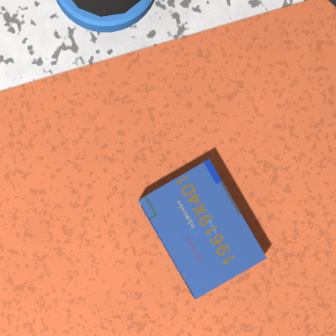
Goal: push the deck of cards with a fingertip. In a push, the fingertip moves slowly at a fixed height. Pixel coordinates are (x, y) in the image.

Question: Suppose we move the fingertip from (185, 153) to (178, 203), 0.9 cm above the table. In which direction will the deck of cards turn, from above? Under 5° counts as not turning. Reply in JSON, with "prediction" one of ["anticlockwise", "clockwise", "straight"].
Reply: {"prediction": "anticlockwise"}
